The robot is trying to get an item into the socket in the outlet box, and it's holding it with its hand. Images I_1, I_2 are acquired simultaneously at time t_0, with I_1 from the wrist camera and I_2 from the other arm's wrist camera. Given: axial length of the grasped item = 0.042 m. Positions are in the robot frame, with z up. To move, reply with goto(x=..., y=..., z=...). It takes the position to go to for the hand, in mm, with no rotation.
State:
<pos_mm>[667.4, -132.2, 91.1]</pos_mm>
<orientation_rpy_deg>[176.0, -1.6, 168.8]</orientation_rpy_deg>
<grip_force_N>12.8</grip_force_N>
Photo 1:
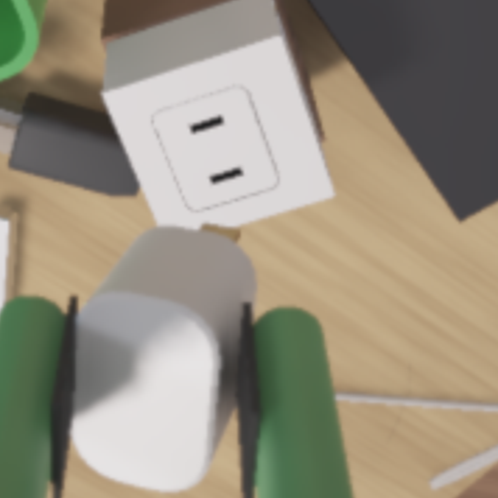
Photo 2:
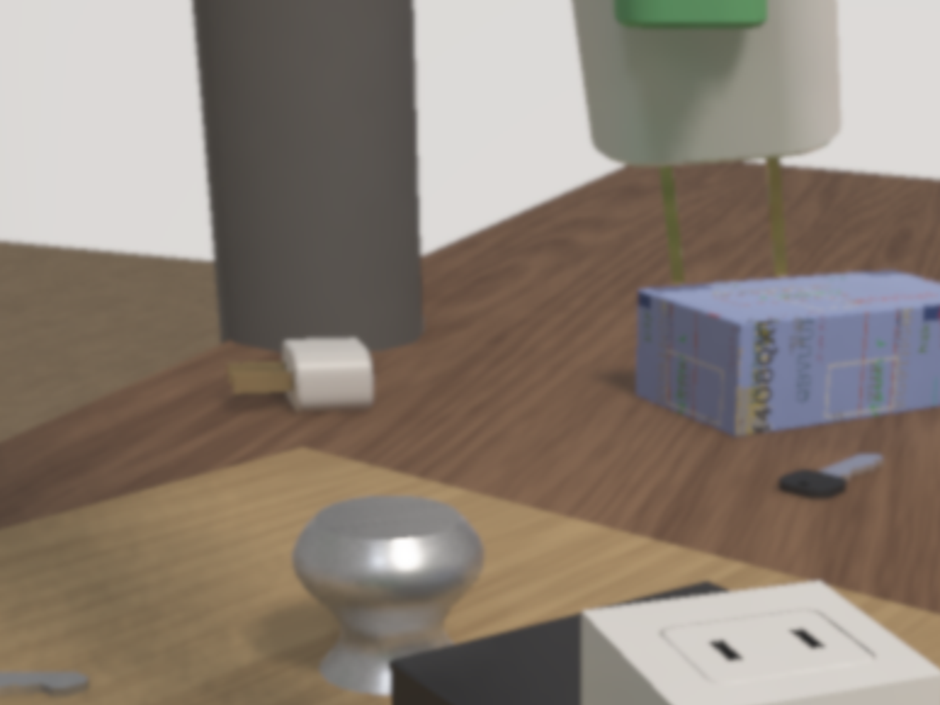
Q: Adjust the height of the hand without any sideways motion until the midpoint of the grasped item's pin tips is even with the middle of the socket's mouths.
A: goto(x=667.4, y=-132.2, z=39.1)
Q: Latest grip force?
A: 12.8 N
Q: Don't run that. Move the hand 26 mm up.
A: goto(x=667.4, y=-132.2, z=117.1)
